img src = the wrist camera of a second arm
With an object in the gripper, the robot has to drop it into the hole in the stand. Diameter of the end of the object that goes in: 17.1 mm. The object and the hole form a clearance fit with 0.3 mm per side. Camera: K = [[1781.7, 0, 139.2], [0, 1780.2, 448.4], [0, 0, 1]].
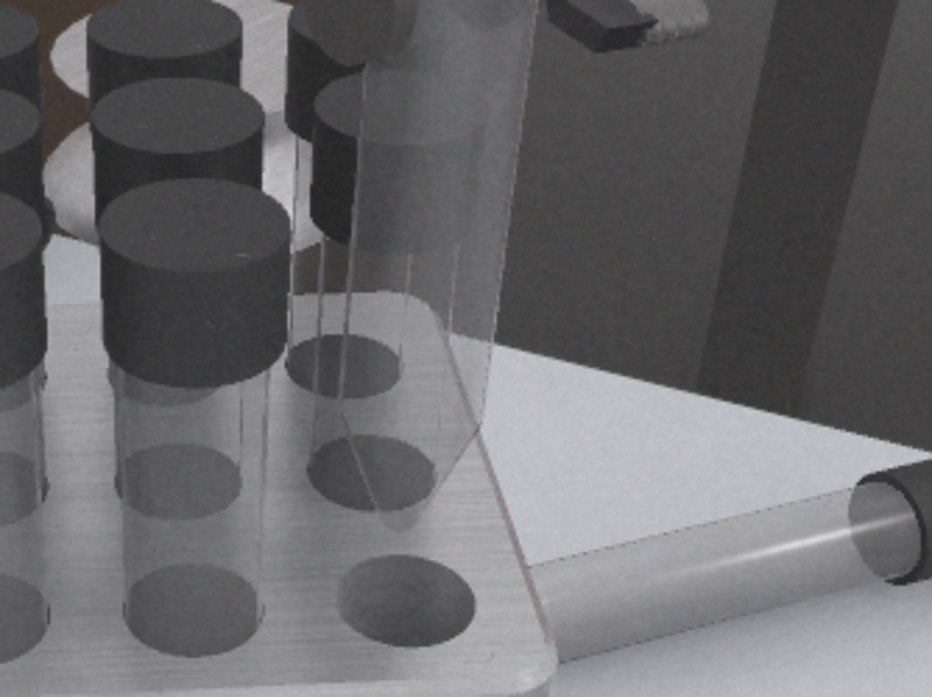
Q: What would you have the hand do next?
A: Swing the object's tail end 5° towards the camera, pivoting on its tip. Shift the object 1.7 mm right and 1.5 mm towards the camera. Then push it straight in.
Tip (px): (398, 521)
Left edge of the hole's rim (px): (334, 592)
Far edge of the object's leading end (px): (399, 511)
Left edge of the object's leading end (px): (380, 519)
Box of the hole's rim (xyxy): [334, 555, 475, 647]
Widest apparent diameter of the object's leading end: 35 px
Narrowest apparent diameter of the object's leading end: 19 px
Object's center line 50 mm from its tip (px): (439, 132)
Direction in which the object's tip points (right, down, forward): [-0.01, 0.86, 0.52]
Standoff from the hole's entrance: 11.2 mm
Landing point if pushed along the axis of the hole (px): (392, 590)
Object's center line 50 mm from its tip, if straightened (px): (432, 149)
